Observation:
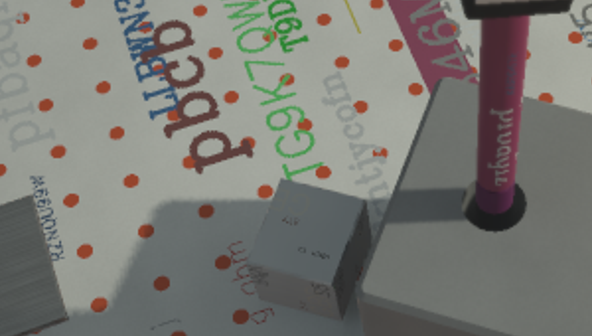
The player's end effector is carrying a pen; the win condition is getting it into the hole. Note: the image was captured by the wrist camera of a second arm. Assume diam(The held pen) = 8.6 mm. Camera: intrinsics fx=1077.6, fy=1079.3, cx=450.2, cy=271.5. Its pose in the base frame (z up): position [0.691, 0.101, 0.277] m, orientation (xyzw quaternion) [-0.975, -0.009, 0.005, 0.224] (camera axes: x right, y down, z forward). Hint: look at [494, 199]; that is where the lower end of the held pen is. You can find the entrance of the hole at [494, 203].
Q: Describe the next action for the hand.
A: It's lined up and straight, so push it straight in.
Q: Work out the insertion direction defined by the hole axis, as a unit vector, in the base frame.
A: [0.00, 0.00, -1.00]
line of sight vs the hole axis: 30°
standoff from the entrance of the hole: 1.6 mm
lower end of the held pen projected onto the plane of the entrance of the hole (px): [494, 203]
